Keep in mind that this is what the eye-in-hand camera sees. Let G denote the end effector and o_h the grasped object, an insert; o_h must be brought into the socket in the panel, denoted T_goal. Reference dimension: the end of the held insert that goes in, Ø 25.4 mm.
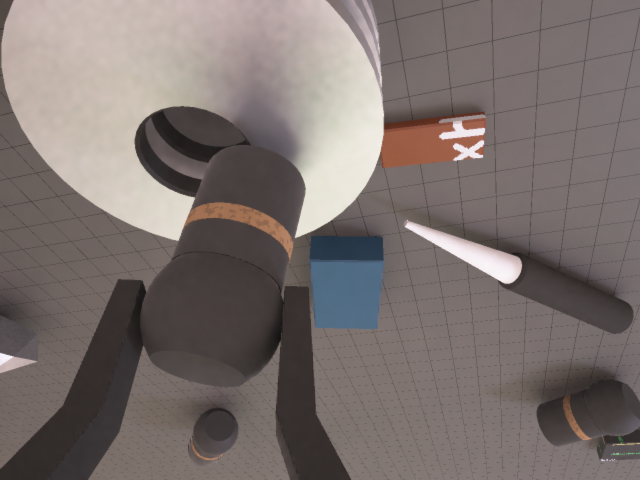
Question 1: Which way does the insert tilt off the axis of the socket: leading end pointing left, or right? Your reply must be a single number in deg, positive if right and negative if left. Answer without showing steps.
+5

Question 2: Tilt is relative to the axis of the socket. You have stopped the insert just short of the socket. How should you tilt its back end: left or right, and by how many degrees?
Right, 5°

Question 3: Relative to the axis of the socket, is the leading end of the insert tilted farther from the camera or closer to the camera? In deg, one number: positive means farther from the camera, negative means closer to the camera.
-9

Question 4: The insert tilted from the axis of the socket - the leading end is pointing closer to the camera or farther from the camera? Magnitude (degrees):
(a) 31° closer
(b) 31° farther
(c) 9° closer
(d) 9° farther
c

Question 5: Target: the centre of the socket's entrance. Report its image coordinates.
[195, 156]

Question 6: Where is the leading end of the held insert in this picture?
[257, 178]

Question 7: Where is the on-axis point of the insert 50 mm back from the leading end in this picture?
[198, 368]

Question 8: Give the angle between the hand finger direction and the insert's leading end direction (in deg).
13°

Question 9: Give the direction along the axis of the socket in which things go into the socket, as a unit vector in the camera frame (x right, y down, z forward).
[0.04, -0.76, 0.64]

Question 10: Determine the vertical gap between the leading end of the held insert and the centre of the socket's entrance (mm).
6 mm

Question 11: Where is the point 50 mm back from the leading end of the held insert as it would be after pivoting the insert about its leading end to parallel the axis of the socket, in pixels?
[225, 358]

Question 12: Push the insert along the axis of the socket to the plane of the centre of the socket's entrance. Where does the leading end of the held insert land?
[260, 163]
